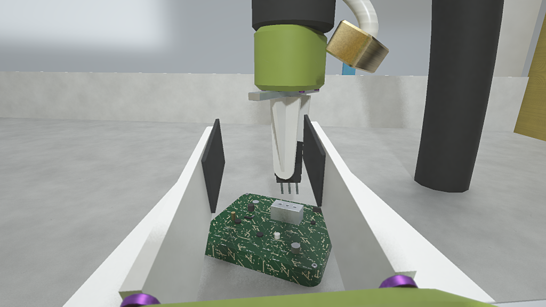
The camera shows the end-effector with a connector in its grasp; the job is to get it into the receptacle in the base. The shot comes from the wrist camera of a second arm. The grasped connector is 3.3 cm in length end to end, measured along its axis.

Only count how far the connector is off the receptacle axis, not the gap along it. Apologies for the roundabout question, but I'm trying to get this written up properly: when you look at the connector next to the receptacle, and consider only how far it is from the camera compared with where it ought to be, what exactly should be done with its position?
Move it closer to the camera
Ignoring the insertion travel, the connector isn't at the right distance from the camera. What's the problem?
It's too far from the camera.
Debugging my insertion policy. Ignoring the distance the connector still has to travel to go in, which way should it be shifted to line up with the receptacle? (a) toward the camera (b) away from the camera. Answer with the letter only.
a
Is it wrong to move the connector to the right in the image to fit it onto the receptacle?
Yes
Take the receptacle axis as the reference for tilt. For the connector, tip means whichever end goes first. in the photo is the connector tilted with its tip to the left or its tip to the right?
right
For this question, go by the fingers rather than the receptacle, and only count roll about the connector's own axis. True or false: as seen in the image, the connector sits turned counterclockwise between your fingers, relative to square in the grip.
True
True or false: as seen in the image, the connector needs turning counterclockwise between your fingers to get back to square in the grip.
False
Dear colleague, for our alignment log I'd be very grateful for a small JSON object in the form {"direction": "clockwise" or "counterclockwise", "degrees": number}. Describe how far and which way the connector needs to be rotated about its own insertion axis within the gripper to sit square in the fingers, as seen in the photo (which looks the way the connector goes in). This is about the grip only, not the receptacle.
{"direction": "clockwise", "degrees": 19}
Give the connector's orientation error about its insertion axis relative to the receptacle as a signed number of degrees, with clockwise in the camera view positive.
-11°
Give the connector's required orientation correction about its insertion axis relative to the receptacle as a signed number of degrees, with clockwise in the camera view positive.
11°
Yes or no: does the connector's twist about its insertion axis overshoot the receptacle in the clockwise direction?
No
